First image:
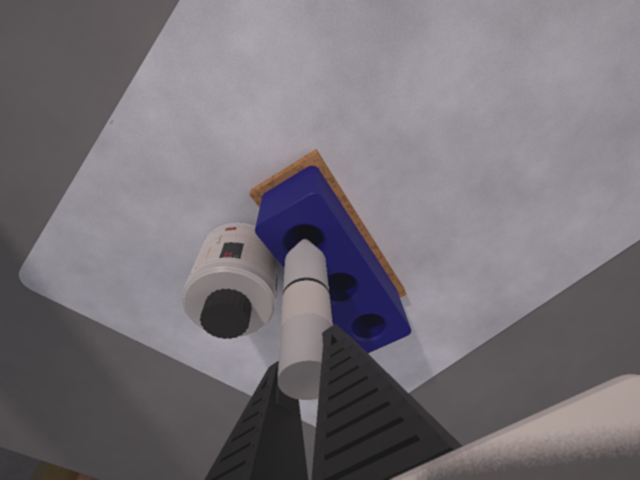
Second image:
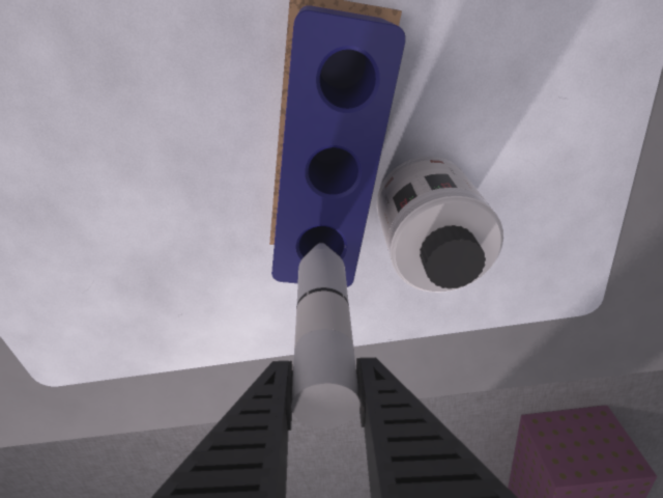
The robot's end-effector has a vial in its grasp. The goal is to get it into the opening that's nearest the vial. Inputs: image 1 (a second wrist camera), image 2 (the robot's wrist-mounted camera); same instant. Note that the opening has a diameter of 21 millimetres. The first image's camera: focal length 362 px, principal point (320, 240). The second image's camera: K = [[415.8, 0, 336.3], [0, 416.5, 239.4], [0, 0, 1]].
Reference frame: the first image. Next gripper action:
It's lined up and straight, so guide it straight in.
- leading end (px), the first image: (304, 243)
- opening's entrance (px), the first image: (304, 243)
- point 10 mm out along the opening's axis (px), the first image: (304, 253)
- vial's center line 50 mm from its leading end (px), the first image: (306, 308)
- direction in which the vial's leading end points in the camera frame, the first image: [-0.05, -0.52, 0.85]
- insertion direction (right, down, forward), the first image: [-0.05, -0.52, 0.85]
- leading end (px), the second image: (321, 247)
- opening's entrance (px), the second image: (321, 247)
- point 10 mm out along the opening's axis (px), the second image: (322, 259)
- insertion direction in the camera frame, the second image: [-0.05, -0.52, 0.85]
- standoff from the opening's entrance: 0 mm
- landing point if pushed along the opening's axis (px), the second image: (321, 247)
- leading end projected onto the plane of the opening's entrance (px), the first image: (304, 243)
